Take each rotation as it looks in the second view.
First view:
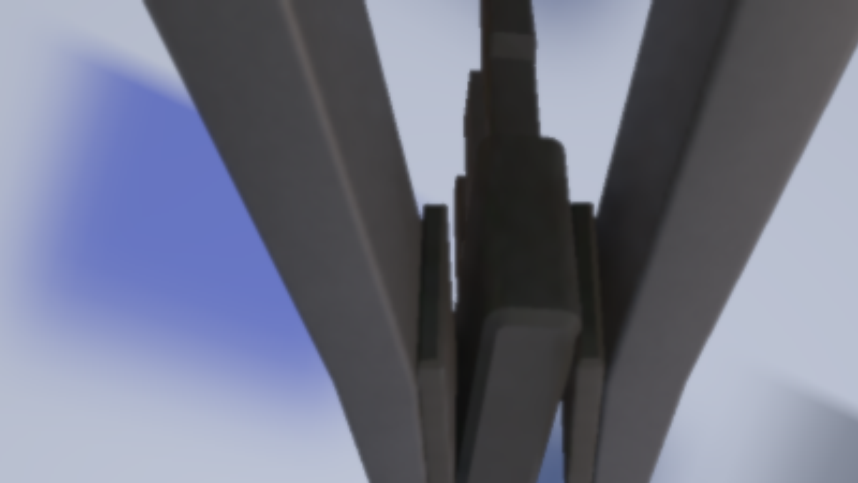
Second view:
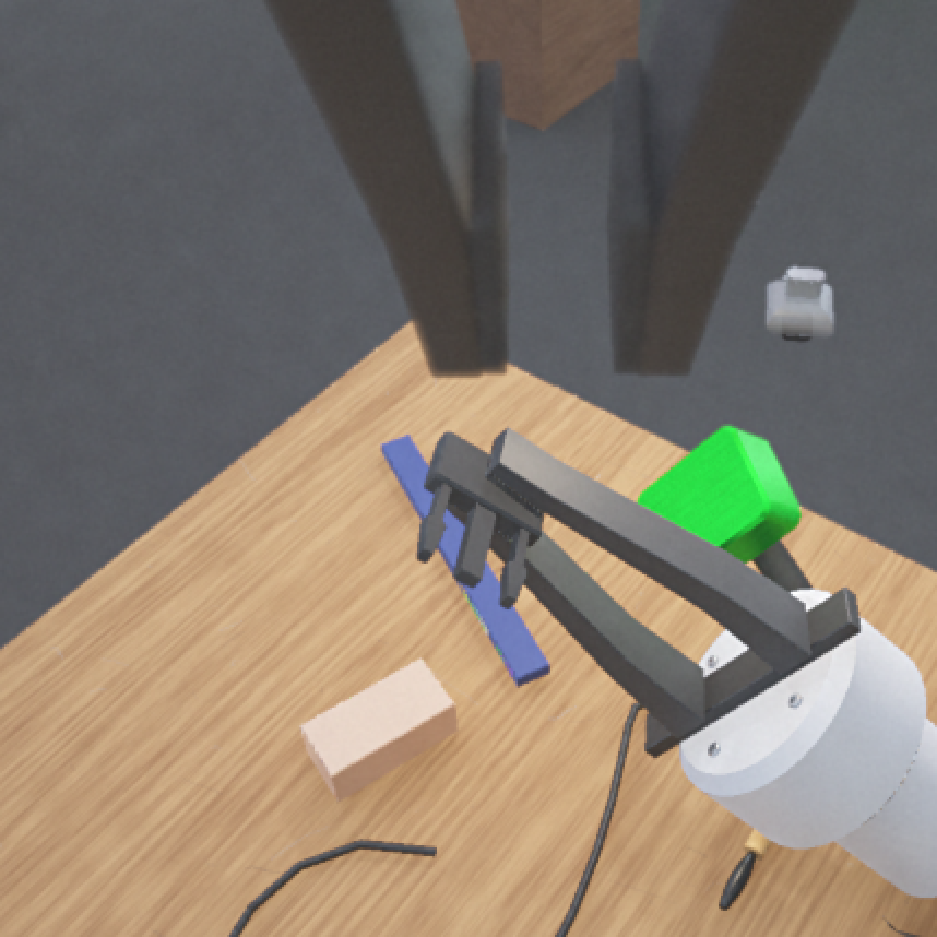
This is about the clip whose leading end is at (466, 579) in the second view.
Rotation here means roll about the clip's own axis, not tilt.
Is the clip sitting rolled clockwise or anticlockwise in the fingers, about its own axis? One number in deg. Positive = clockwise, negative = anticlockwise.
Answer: -8

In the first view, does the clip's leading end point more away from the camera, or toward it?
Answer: away

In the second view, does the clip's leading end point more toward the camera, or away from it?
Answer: toward

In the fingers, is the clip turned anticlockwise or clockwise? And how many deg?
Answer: 8° anticlockwise
